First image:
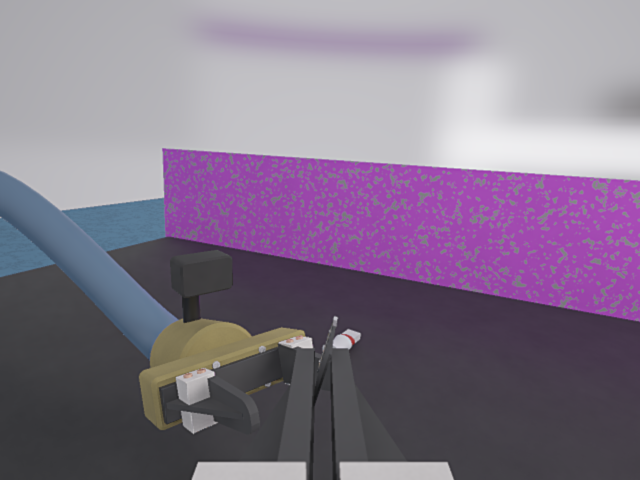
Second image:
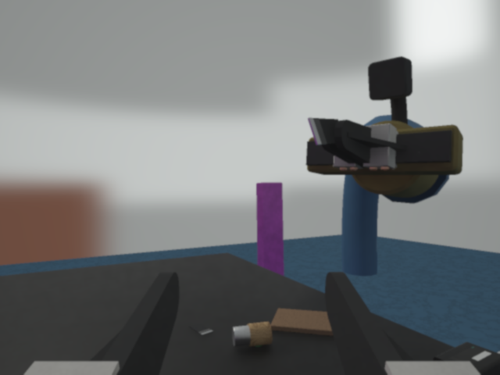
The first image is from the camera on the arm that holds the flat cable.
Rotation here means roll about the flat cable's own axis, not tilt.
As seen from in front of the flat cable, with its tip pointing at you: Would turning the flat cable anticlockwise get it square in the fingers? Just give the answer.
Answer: No
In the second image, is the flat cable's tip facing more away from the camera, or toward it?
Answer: Toward
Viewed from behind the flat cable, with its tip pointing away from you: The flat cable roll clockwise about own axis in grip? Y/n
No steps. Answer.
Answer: Yes
